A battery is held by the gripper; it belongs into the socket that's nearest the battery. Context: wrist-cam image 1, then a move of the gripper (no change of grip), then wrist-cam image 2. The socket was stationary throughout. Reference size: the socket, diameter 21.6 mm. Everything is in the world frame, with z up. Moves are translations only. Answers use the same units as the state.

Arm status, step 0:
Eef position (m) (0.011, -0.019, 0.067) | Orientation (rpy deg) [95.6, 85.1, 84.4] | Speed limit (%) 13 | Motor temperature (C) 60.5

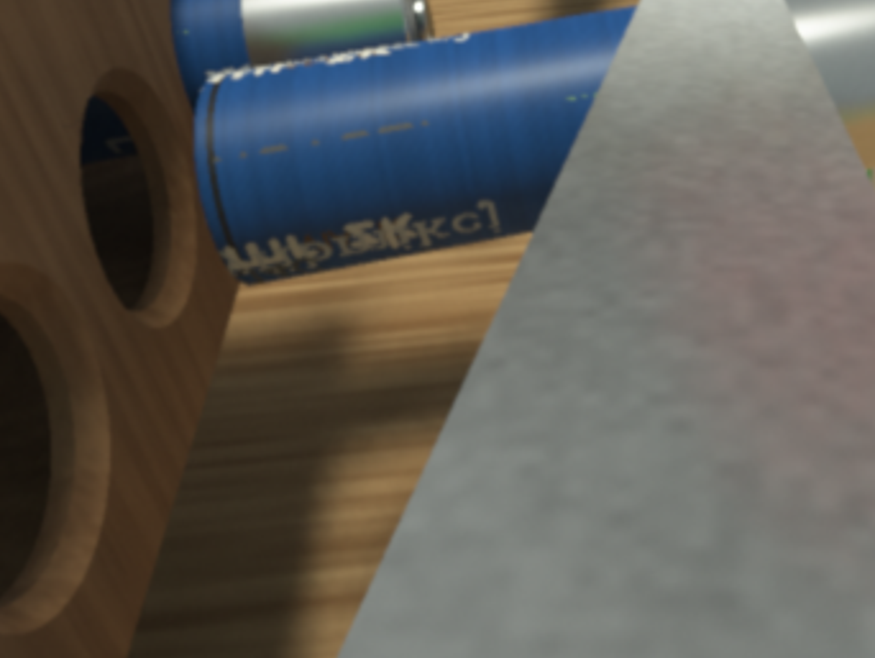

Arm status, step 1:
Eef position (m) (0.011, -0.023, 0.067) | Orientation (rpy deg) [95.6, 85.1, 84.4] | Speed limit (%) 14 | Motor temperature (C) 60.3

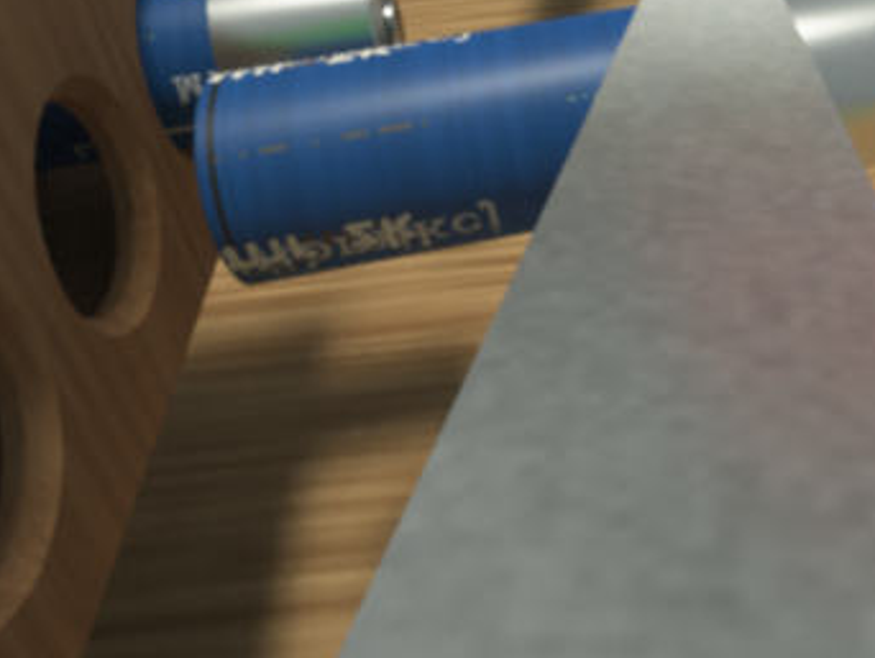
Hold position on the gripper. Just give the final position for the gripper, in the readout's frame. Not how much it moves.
(0.011, -0.023, 0.067)

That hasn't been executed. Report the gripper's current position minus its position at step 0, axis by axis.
(0.000, -0.004, 0.000)
